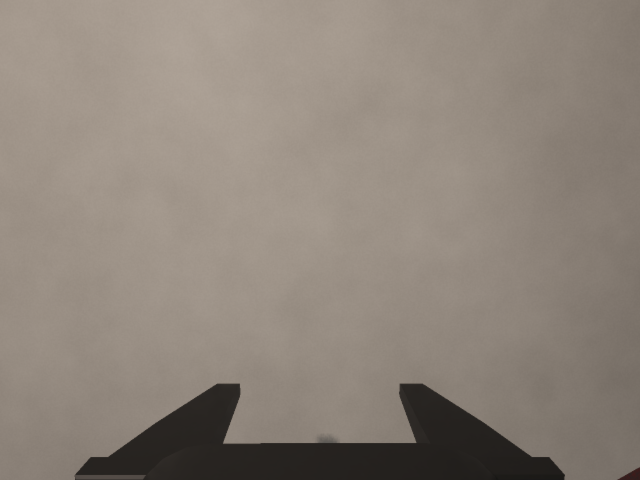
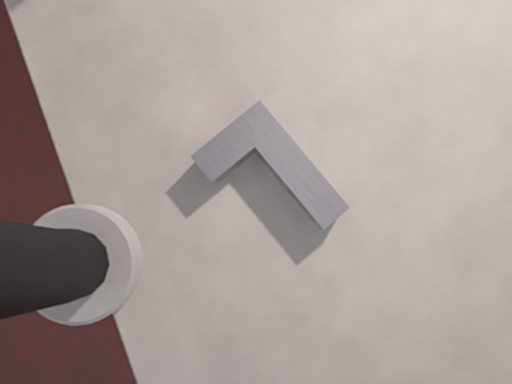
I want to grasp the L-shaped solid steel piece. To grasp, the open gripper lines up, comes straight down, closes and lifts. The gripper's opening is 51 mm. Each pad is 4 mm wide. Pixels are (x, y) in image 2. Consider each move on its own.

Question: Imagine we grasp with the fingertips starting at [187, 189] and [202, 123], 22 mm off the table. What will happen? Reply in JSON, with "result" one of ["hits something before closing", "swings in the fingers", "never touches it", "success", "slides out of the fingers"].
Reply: {"result": "slides out of the fingers"}

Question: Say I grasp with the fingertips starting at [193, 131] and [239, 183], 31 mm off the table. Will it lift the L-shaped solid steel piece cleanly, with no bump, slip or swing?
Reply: No.

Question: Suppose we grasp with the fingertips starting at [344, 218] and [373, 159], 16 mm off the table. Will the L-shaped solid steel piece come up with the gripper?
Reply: No.

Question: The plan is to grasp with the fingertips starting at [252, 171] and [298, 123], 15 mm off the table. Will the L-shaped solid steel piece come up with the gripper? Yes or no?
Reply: Yes

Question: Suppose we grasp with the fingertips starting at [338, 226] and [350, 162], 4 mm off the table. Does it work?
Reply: No

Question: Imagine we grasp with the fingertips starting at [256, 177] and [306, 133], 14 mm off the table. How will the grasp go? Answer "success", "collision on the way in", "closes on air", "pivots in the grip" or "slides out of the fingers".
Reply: success

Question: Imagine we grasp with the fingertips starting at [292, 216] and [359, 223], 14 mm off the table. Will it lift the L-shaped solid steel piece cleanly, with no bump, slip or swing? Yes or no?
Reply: No

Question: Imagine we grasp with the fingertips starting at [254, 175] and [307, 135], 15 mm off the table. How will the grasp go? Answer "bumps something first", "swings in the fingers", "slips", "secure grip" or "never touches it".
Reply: secure grip

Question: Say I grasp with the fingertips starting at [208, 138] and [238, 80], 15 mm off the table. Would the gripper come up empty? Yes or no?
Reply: Yes

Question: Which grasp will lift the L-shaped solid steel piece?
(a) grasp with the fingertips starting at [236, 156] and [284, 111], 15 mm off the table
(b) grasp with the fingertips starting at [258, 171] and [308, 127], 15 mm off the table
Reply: (b)
